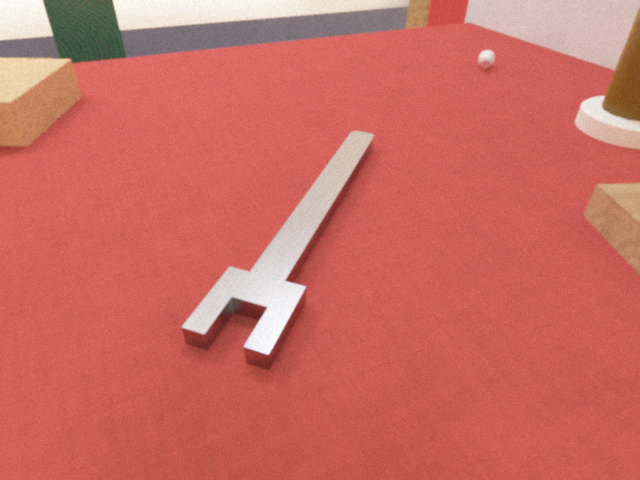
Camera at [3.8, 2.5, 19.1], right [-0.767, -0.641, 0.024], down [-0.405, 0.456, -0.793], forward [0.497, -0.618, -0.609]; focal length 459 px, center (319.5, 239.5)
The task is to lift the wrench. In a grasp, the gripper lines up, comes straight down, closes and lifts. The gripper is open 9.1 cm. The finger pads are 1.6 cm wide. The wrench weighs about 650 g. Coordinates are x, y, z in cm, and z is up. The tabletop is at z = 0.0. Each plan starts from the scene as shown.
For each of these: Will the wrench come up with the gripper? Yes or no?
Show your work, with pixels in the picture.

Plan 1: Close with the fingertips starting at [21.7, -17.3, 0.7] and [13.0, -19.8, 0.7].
Open fingertips: [299, 215] and [426, 251]
Their height above the table: 0.7 cm
Way in: a finger hits the wrench at [302, 203].
Answer: No

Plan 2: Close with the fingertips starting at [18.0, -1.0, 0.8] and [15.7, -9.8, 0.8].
Open fingertips: [114, 401] and [288, 315]
Their height above the table: 0.8 cm
Way in: a finger hits the wrench at [291, 312].
Answer: No

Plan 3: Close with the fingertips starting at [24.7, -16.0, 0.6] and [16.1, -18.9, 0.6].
Open fingertips: [256, 208] and [378, 238]
Their height above the table: 0.6 cm
Way in: clear.
The fingers overlap it by 0.6 cm from their tips.
Width at the pads: 2.1 cm
Once gripped, the pads press on it head-on.
Weight: about 650 g
Center of mass: [308, 221], 0.0 cm horizontally from the middle of where it's gripped
The pads can hold that.
Answer: Yes

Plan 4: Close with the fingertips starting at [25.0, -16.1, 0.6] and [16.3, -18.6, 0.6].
Open fingertips: [253, 206] and [372, 239]
Their height above the table: 0.6 cm
Way in: clear.
The fingers overlap it by 0.7 cm from their tips.
Width at the pads: 2.2 cm
Once gripped, the pads press on it about 5° from head-on.
Weight: about 650 g
Center of mass: [308, 221], 0.1 cm horizontally from the middle of where it's gripped
The pads can hold that.
Answer: Yes

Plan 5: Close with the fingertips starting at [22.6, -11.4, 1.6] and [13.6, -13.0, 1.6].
Open fingertips: [224, 238] and [357, 290]
Their height above the table: 1.6 cm
Way in: clear.
Between the pads: nothing. They close 0.3 cm short of it.
Answer: No

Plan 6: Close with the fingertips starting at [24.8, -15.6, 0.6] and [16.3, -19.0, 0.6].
Open fingertips: [251, 210] and [375, 237]
Their height above the table: 0.6 cm
Way in: clear.
The fingers overlap it by 0.7 cm from their tips.
Width at the pads: 2.1 cm
Once gripped, the pads press on it head-on.
Weight: about 650 g
Center of mass: [308, 221], 0.1 cm horizontally from the middle of where it's gripped
The pads can hold that.
Answer: Yes
